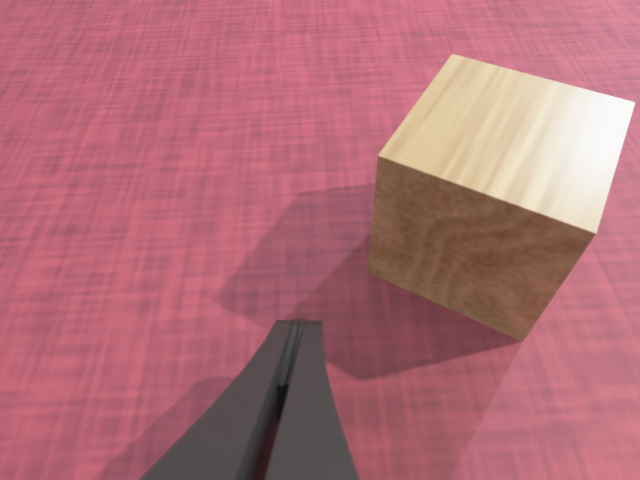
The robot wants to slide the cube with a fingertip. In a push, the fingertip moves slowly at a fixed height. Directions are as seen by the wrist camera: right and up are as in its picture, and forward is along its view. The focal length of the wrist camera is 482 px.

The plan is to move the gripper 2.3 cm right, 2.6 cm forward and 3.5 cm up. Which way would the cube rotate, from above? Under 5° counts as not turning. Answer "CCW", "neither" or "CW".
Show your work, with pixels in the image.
The push goes from (300, 333) to (375, 207).
In the image, it goes mostly up.
The center of mass is at (487, 196). Projected to the push's height, it's at (483, 207).
The push's line passes left of the center of mass.
Pushing up, left of the center of mass, turns it clockwise.
Answer: CW
